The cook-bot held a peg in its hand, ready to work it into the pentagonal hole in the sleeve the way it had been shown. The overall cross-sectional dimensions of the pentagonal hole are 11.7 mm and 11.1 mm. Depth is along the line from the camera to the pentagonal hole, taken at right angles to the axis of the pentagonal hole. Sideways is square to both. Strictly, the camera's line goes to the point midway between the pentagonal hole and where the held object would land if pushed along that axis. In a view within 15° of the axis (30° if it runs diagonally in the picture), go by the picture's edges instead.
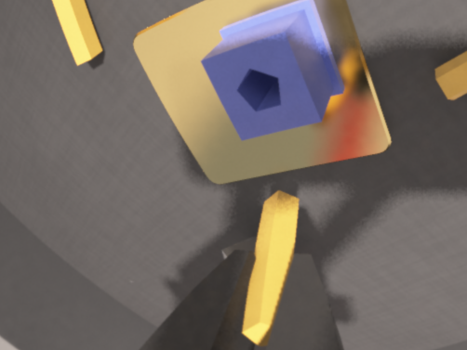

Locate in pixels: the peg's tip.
(282, 204)
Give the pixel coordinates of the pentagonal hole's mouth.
(260, 90)
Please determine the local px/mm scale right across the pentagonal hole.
4.1
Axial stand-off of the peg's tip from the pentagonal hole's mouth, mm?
3.2 mm
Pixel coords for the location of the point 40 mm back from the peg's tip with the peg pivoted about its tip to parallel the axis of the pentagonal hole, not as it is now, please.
(243, 333)
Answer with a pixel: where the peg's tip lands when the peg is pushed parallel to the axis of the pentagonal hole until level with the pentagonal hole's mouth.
(285, 196)
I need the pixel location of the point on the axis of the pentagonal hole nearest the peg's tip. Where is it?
(255, 97)
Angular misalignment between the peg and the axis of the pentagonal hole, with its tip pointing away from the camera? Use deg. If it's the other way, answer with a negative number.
7
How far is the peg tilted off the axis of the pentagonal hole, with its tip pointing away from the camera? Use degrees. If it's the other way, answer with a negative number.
7
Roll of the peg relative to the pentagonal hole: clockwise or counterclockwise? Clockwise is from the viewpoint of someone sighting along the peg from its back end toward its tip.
Clockwise
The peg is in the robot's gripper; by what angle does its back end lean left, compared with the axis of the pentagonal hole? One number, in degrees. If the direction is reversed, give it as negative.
-6
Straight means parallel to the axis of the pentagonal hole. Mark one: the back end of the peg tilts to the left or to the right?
right
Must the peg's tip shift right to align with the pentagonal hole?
No
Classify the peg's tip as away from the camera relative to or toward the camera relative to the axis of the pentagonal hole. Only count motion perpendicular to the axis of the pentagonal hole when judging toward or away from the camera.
Away
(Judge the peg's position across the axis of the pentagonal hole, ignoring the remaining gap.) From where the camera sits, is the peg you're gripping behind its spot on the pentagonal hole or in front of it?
Behind
